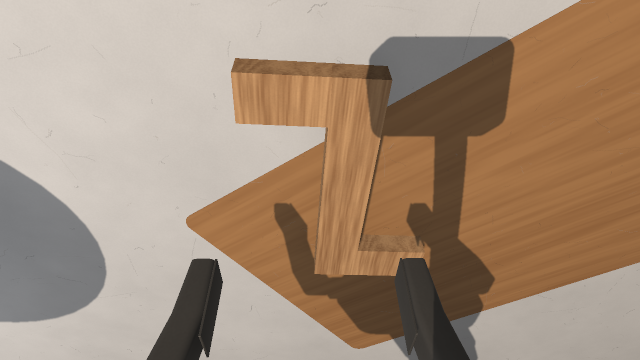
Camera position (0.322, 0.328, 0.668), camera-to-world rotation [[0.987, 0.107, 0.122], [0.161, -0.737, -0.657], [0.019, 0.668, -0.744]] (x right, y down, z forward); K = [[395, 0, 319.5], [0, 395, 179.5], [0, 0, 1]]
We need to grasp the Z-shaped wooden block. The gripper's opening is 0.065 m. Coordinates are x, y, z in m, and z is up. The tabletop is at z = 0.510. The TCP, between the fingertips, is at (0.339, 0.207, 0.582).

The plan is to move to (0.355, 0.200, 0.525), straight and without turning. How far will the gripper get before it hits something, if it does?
All the way

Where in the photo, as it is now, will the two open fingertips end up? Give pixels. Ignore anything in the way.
(272, 184) and (404, 184)

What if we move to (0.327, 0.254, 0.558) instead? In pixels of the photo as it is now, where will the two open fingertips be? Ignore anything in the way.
(192, 122) and (388, 123)

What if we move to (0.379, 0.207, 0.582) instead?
(326, 278) and (496, 278)

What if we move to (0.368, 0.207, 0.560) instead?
(299, 231) and (454, 231)

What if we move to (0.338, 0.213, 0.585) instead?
(213, 267) and (397, 266)

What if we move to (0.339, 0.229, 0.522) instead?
(242, 128) and (389, 128)

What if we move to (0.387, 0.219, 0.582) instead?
(354, 261) and (532, 260)

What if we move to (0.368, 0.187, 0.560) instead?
(292, 261) and (436, 260)

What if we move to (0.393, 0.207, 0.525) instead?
(350, 180) and (481, 181)
